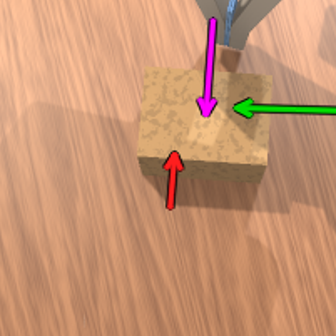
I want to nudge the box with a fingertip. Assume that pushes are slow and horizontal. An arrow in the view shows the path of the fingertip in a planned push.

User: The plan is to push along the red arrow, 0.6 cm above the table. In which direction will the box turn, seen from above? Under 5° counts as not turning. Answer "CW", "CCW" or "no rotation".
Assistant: CW
